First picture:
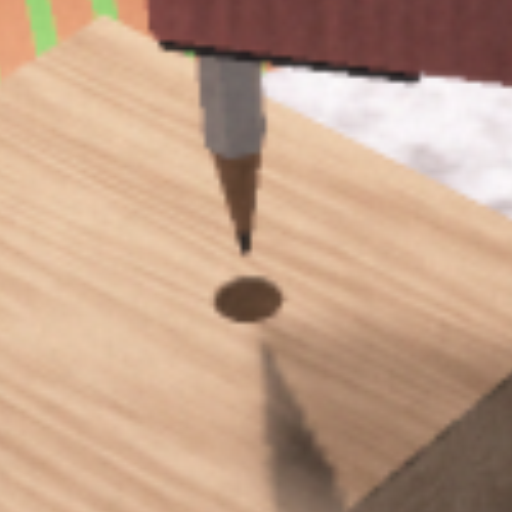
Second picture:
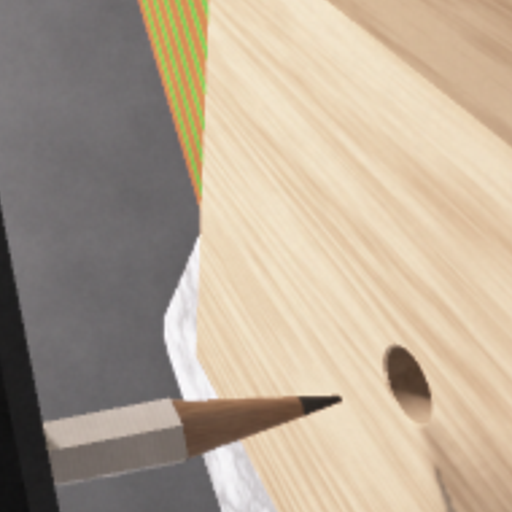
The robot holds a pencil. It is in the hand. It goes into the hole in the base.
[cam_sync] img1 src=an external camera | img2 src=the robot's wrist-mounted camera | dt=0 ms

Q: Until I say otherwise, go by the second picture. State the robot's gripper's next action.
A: It's lined up and straight, so guide it straight in.
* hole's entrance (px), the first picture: [248, 299]
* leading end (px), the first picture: [245, 255]
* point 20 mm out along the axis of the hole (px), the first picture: [236, 162]
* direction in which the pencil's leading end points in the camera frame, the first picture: [-0.03, 0.75, 0.66]
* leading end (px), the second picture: [340, 398]
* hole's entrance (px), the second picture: [406, 385]
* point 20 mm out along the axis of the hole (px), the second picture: [205, 424]
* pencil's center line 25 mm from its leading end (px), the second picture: [92, 446]
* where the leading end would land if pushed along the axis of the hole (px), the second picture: [407, 385]
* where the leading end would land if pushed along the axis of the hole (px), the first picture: [249, 299]
